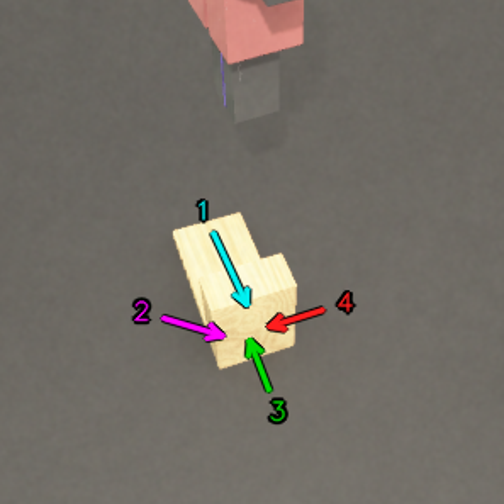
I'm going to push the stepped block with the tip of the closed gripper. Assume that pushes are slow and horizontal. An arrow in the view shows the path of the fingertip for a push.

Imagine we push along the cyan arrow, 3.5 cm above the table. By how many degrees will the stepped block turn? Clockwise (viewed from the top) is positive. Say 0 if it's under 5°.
0
